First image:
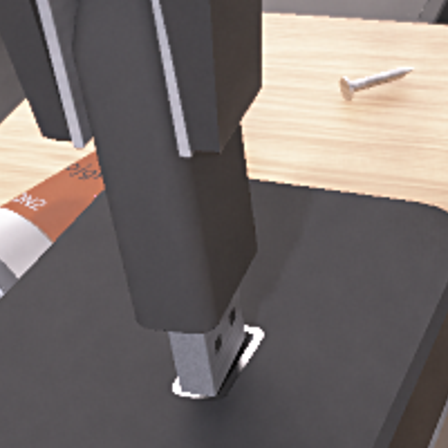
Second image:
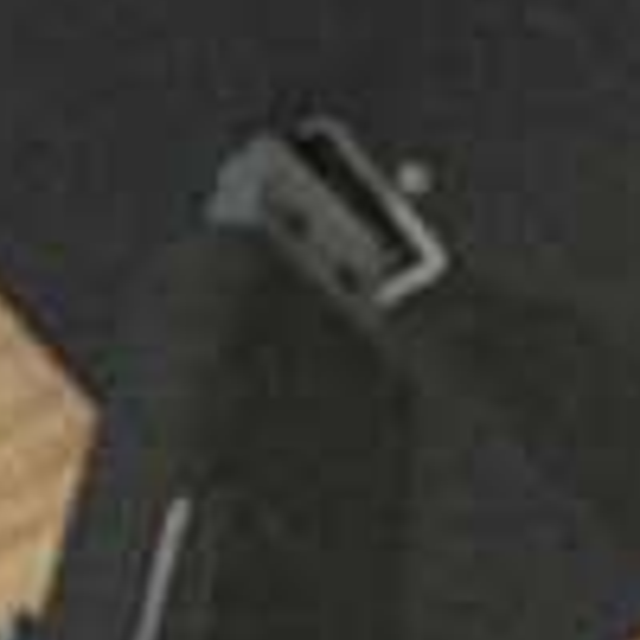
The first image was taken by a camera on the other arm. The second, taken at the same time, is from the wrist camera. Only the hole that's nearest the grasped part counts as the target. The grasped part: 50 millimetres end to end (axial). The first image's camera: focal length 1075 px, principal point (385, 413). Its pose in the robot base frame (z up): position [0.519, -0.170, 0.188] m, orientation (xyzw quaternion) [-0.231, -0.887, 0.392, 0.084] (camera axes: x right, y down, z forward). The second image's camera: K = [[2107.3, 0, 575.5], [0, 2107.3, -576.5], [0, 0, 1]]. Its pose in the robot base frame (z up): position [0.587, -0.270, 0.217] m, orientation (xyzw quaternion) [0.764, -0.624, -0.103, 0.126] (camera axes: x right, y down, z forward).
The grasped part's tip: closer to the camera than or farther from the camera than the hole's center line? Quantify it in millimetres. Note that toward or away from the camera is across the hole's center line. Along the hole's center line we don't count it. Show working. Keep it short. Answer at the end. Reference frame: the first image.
The first image: tip at (214, 364), hole at (218, 360)
The second image: tip at (305, 207), hole at (346, 212)
Let g be the gap along the axis, d the offset away from the first image's camera, and s the offset to the right in the first image
s ≈ -0.7 mm
In the first image it looks -0.4 mm out along the axis: 0.78 g + 0.63 d = -0.4
In the second image it looks -2.7 mm across the axis (right is positive): 0.95 d - 0.3 s = -2.7
Solving: g = 2.0 mm, d = -3.1 mm
So: 3.1 mm closer

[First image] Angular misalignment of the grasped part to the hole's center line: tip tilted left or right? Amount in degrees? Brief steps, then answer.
Tip at (214, 364)
30 mm back along its center line: (174, 146)
If it were straight, that would be at (174, 146)
The difference has a component of 0.0 px left
At about 9.62 px/mm, that's 0.0 / 9.62 = 0.0 mm
Its back end leans asin(0.0 / 30) = 0° that way
So: 0°

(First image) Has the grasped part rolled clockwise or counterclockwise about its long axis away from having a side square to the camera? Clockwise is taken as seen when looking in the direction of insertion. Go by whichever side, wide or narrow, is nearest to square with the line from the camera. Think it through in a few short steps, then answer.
Across its tip, its midline runs from (197, 362) to (231, 366)
Square to the camera, that would run from (196, 367) to (232, 361)
So it's rolled about 26° clockwise
So: clockwise

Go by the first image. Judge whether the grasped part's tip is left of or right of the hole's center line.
left

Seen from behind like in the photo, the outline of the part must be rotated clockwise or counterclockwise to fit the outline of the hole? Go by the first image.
clockwise

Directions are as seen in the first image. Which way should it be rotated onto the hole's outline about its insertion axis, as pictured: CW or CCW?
CW

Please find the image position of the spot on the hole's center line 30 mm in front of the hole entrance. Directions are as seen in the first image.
(181, 148)

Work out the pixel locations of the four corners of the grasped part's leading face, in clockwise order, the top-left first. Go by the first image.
(213, 332), (246, 336), (215, 398), (180, 393)

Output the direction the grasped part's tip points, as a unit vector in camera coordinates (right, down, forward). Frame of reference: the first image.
[0.03, 0.73, 0.68]

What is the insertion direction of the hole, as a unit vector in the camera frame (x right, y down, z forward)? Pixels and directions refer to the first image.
[0.03, 0.73, 0.68]

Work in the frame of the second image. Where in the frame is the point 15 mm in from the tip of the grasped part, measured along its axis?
(274, 379)

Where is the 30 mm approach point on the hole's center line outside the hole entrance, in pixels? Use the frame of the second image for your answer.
(288, 592)

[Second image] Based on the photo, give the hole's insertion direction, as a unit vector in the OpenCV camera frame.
[0.00, -0.32, 0.95]

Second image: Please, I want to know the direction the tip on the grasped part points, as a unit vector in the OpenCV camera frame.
[0.00, -0.32, 0.95]

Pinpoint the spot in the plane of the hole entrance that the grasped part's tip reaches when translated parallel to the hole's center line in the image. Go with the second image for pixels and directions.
(309, 187)

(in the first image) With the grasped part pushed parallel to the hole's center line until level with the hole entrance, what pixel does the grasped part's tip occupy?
(216, 376)

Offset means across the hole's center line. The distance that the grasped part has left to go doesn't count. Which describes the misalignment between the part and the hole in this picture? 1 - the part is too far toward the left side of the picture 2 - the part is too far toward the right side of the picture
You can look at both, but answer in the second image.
1

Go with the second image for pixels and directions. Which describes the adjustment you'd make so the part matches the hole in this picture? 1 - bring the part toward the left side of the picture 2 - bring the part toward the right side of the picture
2

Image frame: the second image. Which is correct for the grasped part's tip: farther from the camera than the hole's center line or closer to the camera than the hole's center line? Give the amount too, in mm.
1.5 mm closer
